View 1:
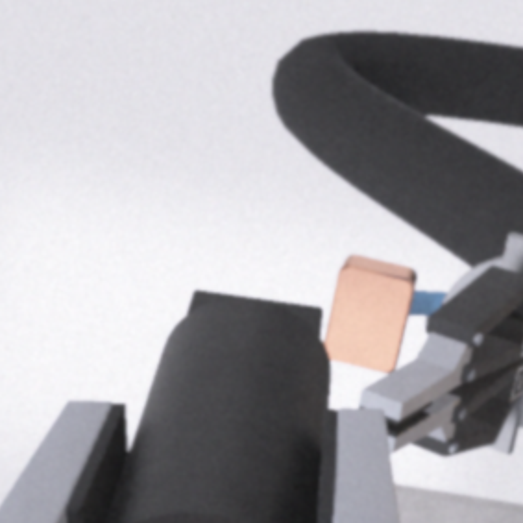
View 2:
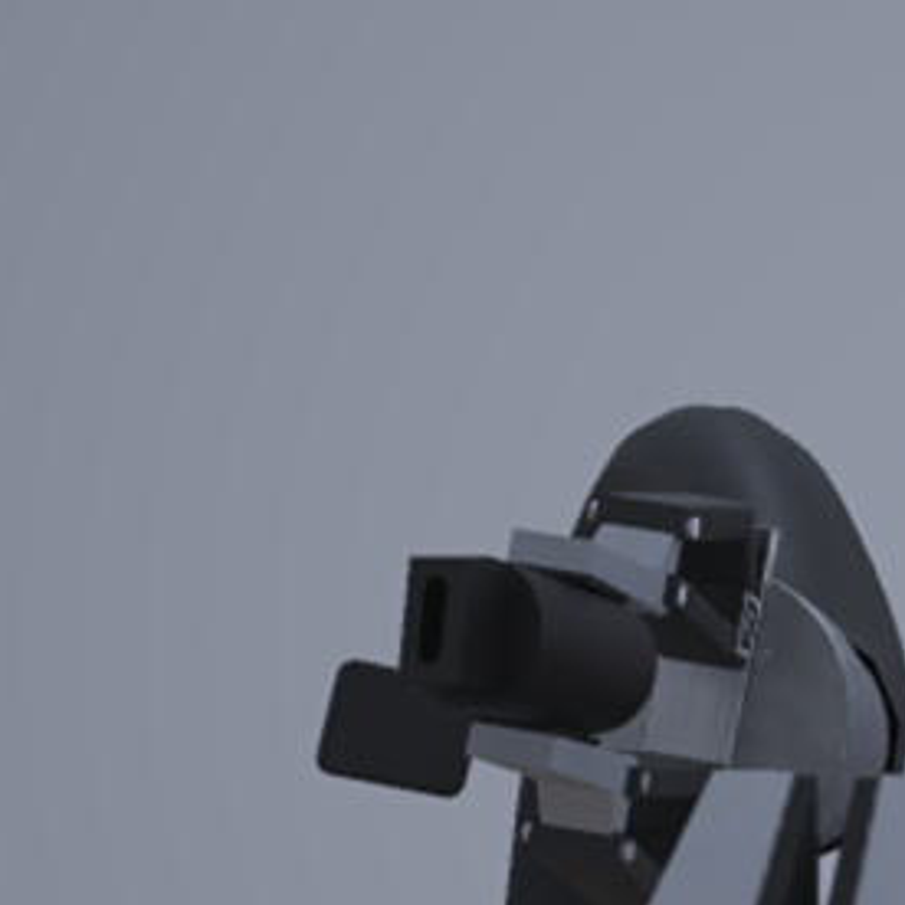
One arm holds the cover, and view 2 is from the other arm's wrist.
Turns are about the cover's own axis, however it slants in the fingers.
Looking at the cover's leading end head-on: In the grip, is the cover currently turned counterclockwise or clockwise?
counterclockwise
